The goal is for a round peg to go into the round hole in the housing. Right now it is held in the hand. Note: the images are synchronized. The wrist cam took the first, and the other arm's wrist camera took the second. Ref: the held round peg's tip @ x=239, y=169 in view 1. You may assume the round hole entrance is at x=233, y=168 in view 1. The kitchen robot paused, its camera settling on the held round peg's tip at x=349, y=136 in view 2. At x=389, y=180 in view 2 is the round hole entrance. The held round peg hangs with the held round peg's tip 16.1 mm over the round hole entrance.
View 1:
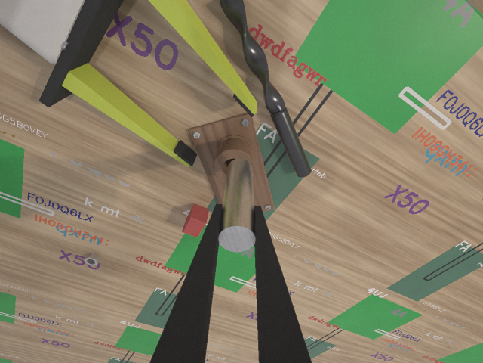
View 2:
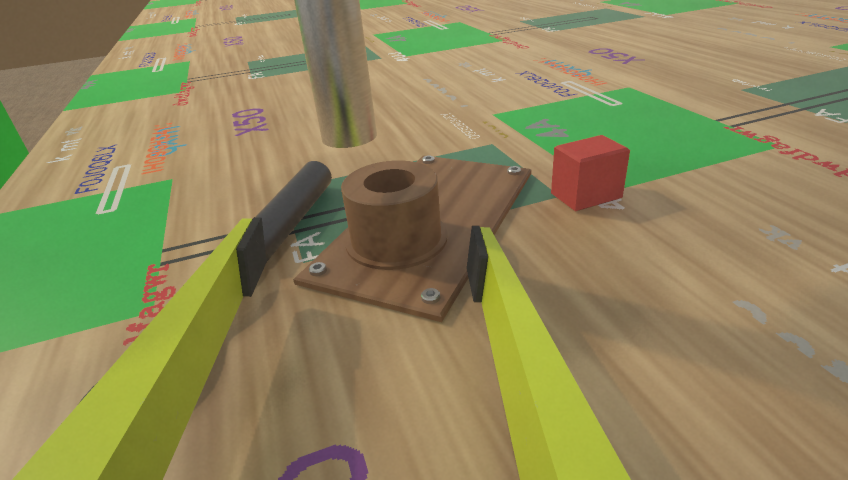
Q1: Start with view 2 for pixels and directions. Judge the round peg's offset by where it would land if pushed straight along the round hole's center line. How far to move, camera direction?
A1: 2.2 mm away from the camera.

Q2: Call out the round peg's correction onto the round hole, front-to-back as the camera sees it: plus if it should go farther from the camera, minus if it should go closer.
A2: +2.2 mm

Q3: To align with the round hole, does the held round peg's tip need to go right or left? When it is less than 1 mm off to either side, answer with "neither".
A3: Right

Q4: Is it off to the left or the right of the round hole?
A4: left
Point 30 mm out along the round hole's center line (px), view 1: x=231, y=193
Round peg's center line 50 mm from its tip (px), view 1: x=237, y=225
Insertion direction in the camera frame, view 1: [0.01, -0.55, 0.84]
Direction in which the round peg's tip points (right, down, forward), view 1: [0.01, -0.55, 0.84]
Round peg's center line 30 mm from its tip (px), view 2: x=330, y=23
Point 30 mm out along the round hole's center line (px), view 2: x=376, y=81
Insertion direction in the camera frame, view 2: [0.07, 0.84, 0.55]
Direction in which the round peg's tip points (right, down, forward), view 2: [0.07, 0.84, 0.55]
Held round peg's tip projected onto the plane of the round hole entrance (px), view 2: x=358, y=187
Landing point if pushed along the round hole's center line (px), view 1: x=240, y=157
